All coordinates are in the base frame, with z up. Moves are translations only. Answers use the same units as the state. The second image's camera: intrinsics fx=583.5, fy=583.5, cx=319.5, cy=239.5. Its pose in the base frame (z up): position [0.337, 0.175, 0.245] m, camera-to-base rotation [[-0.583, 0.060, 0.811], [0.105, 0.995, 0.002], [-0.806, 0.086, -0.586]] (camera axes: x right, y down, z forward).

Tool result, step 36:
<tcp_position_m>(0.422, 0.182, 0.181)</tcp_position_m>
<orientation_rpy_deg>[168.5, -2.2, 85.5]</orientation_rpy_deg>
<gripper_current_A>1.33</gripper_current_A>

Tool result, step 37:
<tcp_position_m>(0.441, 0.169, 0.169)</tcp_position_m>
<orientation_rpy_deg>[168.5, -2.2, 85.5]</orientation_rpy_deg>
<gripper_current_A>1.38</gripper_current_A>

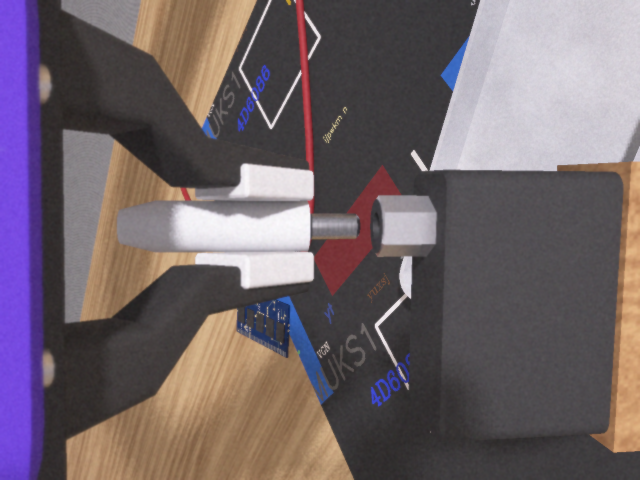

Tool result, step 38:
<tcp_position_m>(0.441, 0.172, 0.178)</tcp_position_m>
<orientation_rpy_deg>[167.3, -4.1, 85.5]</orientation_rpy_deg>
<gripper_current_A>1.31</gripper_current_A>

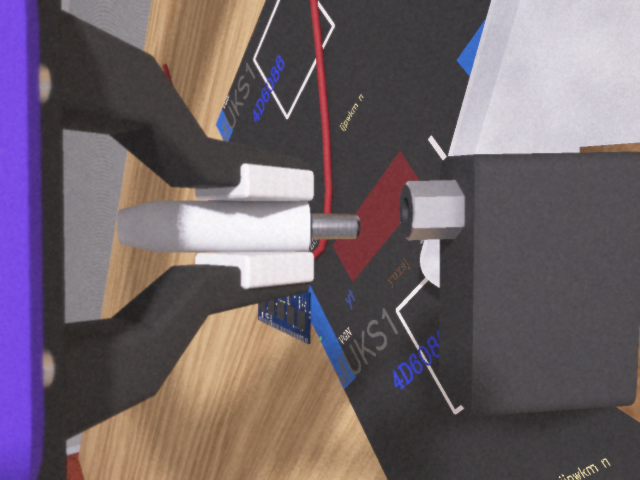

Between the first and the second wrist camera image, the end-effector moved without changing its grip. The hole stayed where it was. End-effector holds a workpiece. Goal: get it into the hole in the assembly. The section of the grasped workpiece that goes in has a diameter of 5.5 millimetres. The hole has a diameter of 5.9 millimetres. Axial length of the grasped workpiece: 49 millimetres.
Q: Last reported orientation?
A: [167.3, -4.1, 85.5]

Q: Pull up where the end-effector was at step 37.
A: (0.441, 0.169, 0.169)

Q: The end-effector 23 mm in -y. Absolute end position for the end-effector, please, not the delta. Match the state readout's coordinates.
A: (0.441, 0.149, 0.178)
